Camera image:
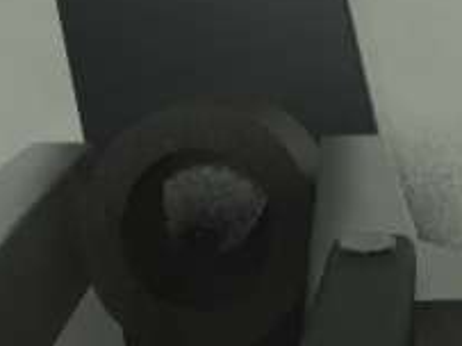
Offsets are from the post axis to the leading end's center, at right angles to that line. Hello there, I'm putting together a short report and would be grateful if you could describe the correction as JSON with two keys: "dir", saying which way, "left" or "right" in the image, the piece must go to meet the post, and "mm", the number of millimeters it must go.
{"dir": "left", "mm": 3.3}

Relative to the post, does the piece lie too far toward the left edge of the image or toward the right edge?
It lies too far toward the right edge.

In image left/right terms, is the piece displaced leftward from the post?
No

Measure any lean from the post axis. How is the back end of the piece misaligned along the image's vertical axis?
Tilted up

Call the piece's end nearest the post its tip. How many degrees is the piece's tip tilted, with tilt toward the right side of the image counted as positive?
4°

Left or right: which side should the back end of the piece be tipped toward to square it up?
Right

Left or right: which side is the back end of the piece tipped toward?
Left
